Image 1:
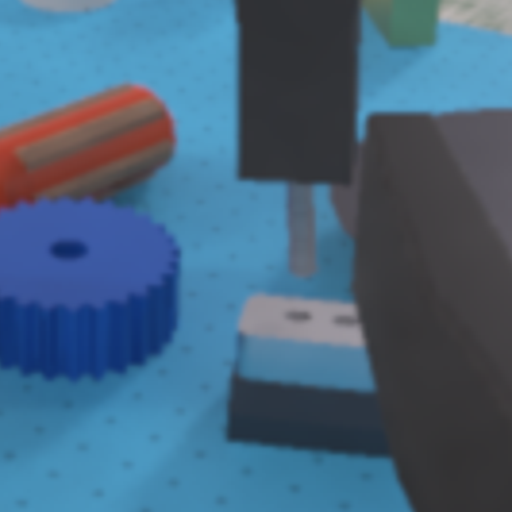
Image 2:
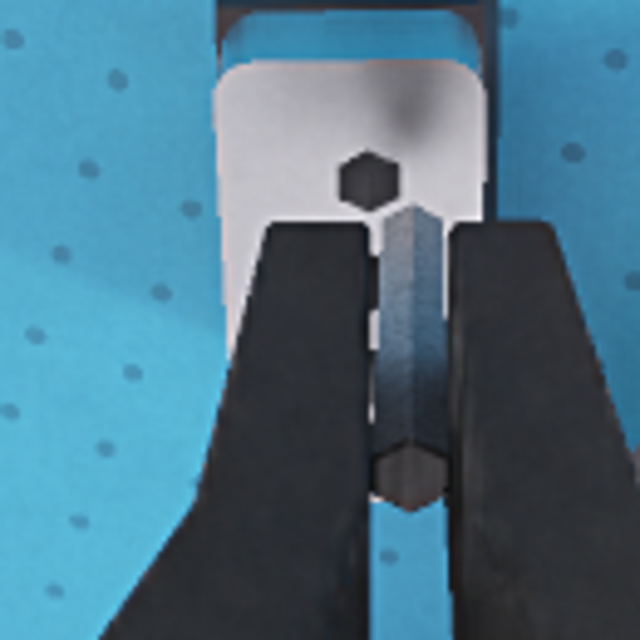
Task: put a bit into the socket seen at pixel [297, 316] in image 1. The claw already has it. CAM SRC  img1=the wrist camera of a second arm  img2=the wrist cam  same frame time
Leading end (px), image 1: [303, 272]
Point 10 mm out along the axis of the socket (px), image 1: [302, 263]
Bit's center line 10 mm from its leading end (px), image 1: [301, 219]
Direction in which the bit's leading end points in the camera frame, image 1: [0.05, 0.98, 0.17]
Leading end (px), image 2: [412, 233]
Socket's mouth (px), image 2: [368, 182]
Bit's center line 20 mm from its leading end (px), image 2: [411, 375]
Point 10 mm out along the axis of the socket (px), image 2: [368, 256]
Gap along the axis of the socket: 7.1 mm
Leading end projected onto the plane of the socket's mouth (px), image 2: [410, 182]
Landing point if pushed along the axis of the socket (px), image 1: [299, 309]
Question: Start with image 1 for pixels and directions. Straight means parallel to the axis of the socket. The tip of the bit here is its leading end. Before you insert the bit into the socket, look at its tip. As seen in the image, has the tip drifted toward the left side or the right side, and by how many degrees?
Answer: The right side, 7 degrees
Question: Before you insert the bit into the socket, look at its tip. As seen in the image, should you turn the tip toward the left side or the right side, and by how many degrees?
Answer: The left side, 7 degrees
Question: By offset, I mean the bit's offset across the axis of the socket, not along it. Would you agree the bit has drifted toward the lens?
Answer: No
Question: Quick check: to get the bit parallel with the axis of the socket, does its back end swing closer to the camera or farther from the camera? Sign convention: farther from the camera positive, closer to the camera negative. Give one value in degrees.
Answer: 1
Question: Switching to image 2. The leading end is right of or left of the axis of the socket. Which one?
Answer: Right
